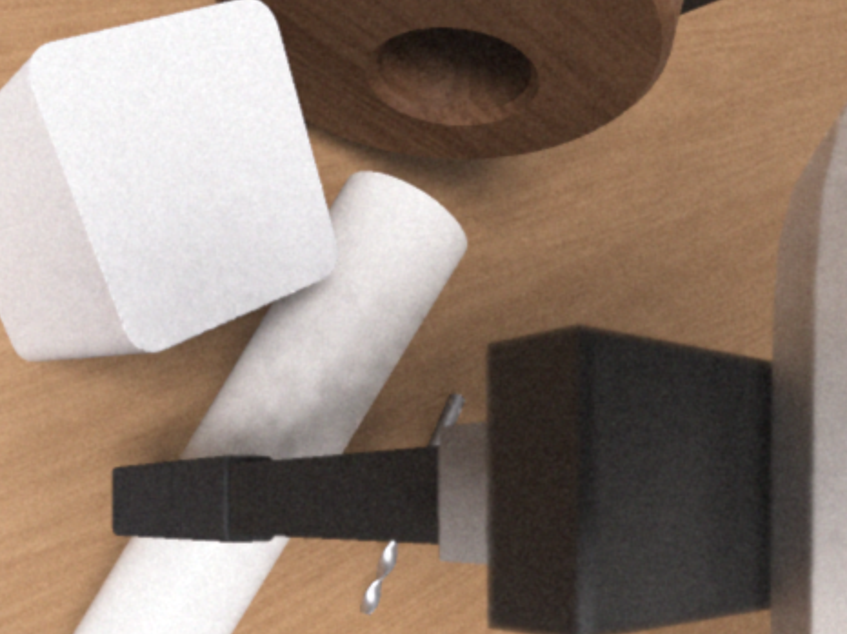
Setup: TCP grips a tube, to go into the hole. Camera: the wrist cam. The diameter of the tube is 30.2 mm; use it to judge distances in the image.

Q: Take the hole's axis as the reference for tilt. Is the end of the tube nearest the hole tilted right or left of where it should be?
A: right

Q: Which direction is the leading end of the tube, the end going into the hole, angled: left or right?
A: right

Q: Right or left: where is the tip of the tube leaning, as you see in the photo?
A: right

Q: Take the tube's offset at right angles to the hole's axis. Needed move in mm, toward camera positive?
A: 1.3 mm

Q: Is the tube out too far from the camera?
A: Yes

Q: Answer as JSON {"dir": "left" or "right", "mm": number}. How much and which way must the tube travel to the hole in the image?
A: {"dir": "right", "mm": 3.0}

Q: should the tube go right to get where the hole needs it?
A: yes

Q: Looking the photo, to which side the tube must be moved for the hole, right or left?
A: Right
